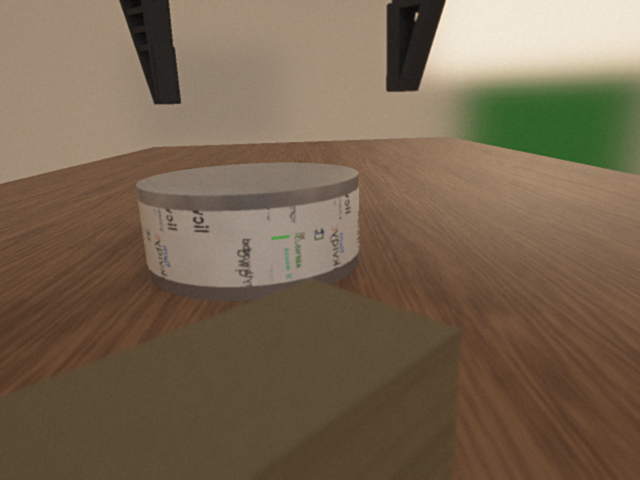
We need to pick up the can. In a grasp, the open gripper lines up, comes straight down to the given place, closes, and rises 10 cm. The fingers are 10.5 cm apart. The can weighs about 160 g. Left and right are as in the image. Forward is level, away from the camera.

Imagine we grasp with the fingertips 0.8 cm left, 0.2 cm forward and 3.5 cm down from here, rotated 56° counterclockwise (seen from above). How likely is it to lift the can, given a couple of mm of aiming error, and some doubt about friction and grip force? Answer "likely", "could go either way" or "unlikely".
likely
